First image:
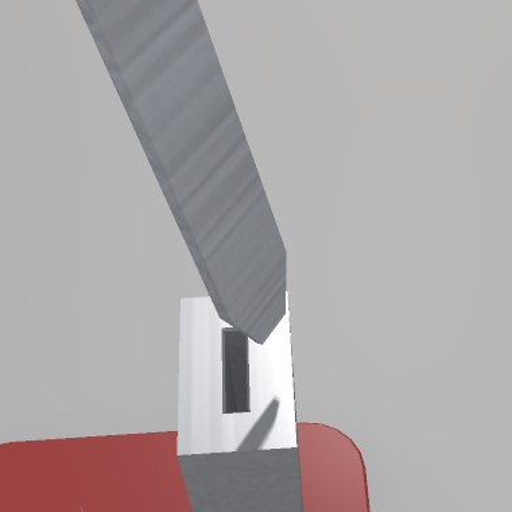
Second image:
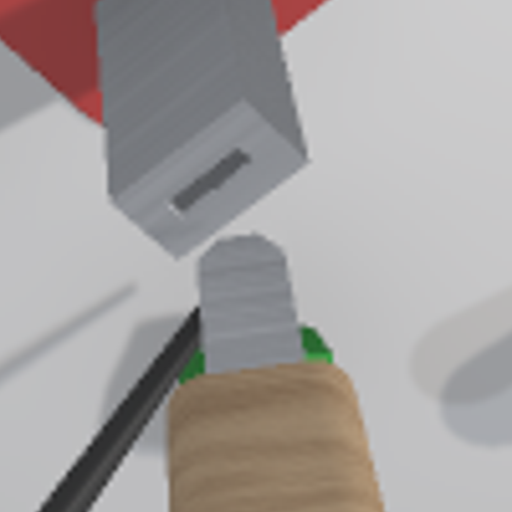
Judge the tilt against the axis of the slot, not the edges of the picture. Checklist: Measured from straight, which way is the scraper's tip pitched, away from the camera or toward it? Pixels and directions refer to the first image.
The tip is pitched 8° toward the camera.

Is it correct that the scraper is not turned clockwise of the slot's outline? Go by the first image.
No

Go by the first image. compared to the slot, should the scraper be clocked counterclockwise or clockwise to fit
counterclockwise

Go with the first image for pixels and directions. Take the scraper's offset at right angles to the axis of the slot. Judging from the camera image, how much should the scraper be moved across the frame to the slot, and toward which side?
5 mm toward the left

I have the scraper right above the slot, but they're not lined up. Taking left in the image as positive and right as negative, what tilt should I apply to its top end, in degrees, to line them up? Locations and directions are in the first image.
-11°

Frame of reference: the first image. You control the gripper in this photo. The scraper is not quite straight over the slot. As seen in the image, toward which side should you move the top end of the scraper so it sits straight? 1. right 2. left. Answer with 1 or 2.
1

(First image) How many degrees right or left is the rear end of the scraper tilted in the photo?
11° left.
